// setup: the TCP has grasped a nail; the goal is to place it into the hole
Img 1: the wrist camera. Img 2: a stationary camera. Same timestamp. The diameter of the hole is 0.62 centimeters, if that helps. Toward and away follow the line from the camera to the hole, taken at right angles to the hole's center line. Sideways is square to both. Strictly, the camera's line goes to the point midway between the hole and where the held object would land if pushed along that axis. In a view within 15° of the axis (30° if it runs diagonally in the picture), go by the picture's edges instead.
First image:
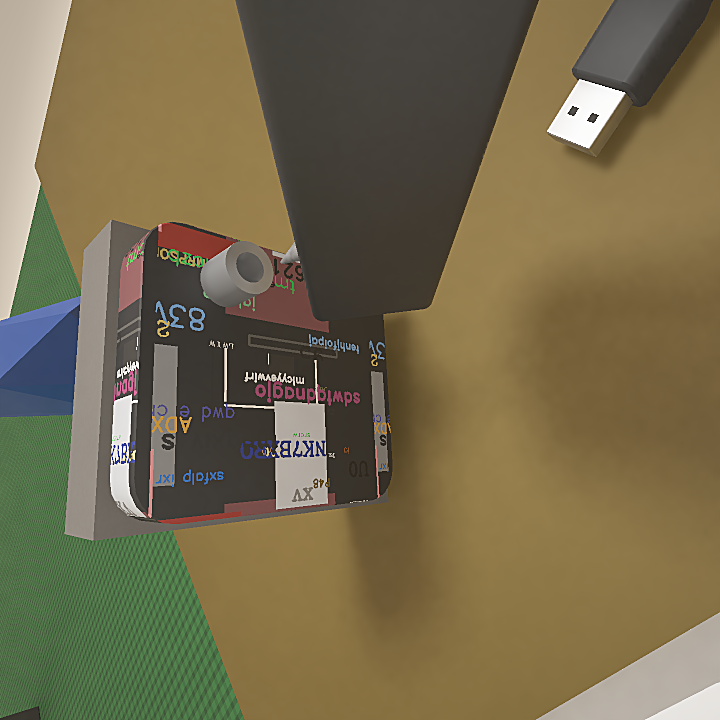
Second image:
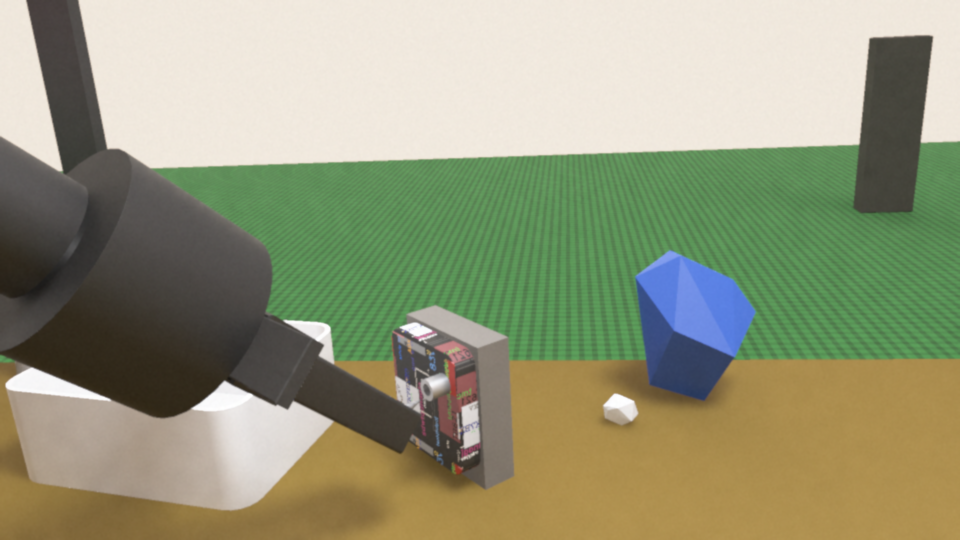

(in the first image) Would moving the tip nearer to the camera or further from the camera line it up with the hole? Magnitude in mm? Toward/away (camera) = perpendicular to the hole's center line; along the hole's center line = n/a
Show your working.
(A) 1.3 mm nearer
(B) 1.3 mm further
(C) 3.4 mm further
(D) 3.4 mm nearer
The first image: tip at [281, 262], hole at [250, 267]
The second image: tip at [419, 401], hole at [426, 390]
Let g be the gap along the axis, d the offset away from the first image's camera, and s the offset downward in the first image
s ≈ 2.1 mm
In the first image it looks 5.7 mm out along the axis: 0.62 g + 0.79 d - 0.01 s = 5.7
In the second image it looks 5.1 mm out along the axis: 0.88 g - 0.06 d + 0.47 s = 5.1
Solving: g = 4.9 mm, d = 3.4 mm
So: D
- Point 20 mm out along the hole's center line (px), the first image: [314, 230]
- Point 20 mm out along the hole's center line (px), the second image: [390, 403]
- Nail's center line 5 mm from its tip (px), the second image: [411, 405]
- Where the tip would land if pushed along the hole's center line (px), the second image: [427, 398]
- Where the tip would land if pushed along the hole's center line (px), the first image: [267, 270]

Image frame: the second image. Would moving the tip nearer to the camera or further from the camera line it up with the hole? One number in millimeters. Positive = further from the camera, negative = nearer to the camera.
-1.7
